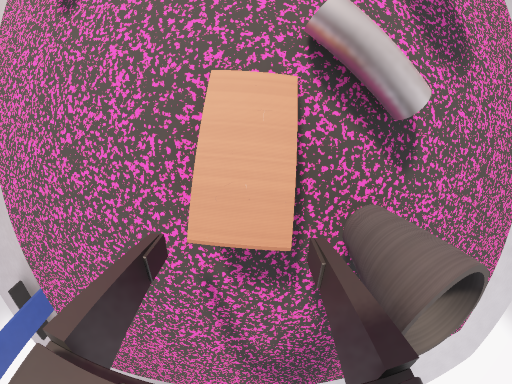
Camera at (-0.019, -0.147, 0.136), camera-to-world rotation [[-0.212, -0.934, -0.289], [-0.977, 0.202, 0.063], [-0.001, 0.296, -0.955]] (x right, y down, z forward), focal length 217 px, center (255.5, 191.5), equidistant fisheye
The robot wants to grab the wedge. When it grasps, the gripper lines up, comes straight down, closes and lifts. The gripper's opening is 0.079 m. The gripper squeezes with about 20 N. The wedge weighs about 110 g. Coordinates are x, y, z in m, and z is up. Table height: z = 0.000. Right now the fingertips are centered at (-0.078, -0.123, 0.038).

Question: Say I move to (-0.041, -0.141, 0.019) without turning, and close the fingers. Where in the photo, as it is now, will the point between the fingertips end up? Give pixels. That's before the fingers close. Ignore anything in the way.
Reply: (253, 168)

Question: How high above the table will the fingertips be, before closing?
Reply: 0.019 m

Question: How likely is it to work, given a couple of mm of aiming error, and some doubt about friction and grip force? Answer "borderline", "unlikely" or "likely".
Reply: likely

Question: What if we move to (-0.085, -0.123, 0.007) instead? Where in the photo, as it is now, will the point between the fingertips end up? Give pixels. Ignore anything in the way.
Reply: (241, 232)

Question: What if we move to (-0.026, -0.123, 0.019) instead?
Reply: (215, 149)

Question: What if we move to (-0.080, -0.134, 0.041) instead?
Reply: (256, 252)

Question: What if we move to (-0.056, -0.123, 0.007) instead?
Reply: (230, 193)
